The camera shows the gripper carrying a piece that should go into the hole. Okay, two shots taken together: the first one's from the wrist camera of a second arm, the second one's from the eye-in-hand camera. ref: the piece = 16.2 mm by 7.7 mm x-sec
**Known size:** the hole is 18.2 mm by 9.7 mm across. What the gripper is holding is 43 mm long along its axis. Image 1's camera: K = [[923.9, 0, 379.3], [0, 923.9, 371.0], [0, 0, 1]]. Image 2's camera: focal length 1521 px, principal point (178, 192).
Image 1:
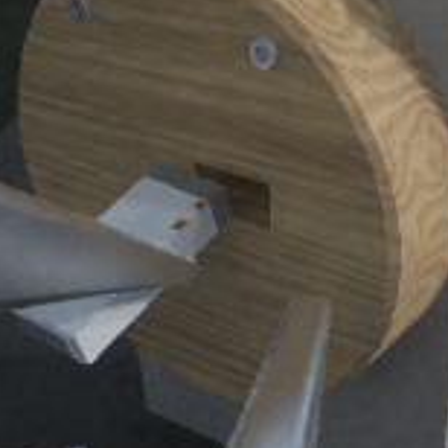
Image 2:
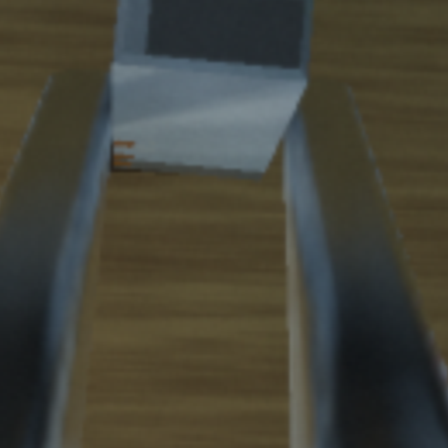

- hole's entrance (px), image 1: (232, 195)
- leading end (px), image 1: (199, 186)
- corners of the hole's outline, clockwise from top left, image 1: (193, 161), (269, 184), (271, 230), (197, 206)
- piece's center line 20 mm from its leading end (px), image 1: (132, 251)
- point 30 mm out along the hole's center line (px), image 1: (124, 258)
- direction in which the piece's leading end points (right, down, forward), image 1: [0.53, -0.70, 0.47]
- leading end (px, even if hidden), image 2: (189, 141)
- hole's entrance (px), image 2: (131, 129)
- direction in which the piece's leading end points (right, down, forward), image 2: [-0.04, 0.19, 0.98]
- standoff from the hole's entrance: 0.20 cm
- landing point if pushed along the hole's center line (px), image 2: (189, 139)
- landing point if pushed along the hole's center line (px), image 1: (205, 182)

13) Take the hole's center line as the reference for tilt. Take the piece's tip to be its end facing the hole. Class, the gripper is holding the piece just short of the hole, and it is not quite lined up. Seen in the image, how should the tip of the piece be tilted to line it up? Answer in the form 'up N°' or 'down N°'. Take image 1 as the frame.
down 12.8°

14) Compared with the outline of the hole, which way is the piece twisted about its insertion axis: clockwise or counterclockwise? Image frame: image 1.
It's twisted clockwise.

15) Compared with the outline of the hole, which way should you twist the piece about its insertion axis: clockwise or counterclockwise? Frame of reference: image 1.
Twist it counterclockwise.

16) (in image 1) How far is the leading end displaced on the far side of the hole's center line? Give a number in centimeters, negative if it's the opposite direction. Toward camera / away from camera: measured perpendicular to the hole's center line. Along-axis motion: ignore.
0.48

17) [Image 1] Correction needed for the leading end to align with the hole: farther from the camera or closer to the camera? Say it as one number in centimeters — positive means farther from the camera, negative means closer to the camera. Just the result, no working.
-0.48

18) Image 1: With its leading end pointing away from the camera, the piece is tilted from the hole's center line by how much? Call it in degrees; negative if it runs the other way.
-12.8

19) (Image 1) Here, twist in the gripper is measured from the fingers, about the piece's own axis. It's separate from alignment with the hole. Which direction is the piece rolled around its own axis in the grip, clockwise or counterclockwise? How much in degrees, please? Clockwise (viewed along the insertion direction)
2.6° clockwise

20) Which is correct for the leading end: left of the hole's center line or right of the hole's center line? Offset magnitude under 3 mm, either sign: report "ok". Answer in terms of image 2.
right

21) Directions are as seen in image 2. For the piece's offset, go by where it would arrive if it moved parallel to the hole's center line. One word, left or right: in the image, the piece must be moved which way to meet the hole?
left
